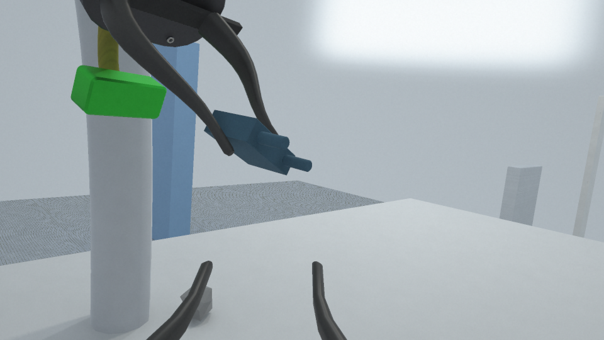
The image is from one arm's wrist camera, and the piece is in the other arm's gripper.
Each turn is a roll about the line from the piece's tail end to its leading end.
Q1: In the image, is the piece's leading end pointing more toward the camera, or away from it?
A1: toward
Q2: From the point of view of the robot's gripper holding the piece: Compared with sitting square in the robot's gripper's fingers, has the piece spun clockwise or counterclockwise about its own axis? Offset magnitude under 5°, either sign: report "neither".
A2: counterclockwise
